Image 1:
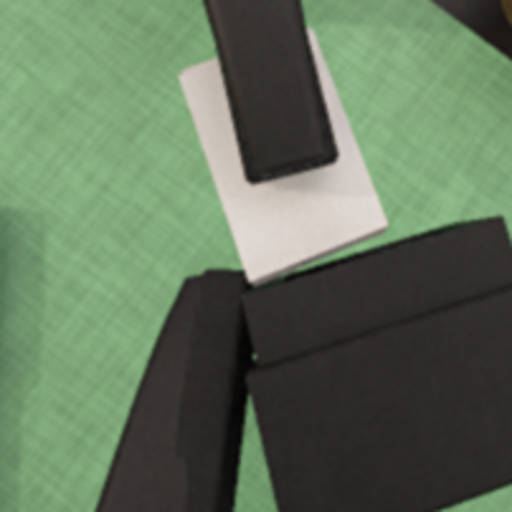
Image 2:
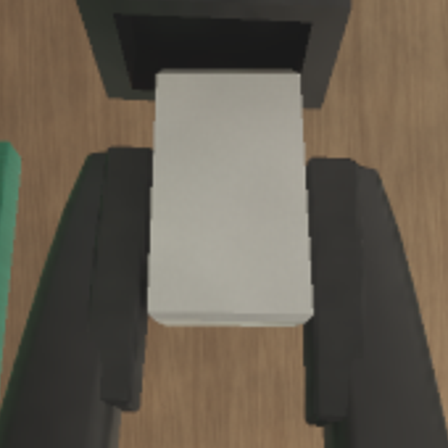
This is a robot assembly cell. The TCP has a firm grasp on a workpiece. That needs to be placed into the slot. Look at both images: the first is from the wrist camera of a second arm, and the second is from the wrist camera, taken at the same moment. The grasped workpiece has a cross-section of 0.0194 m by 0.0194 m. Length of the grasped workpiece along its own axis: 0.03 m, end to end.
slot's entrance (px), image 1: (365, 253)
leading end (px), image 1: (319, 254)
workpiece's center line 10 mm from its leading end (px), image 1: (295, 188)
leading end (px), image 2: (227, 89)
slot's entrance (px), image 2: (212, 59)
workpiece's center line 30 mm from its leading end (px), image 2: (229, 320)
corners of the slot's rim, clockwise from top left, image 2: (112, 13), (312, 22), (296, 97), (131, 89)
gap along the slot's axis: 1.7 mm
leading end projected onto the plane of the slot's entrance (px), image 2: (228, 78)
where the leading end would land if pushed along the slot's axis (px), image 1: (323, 266)
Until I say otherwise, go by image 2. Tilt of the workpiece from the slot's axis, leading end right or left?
left
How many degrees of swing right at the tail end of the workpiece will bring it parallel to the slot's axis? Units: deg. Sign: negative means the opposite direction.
-3
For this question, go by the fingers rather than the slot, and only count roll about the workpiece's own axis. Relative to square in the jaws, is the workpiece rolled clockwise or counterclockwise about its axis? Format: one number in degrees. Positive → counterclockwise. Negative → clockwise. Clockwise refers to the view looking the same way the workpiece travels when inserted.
0
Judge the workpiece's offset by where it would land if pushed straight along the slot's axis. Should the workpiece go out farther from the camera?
No
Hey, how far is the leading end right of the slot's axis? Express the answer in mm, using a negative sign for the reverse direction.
2.3
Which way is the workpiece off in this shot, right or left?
It's off to the right.
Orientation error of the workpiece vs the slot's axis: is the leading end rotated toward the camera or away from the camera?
toward
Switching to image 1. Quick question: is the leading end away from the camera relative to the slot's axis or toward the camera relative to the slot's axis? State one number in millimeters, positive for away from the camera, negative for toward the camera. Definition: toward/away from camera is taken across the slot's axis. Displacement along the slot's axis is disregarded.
-2.5
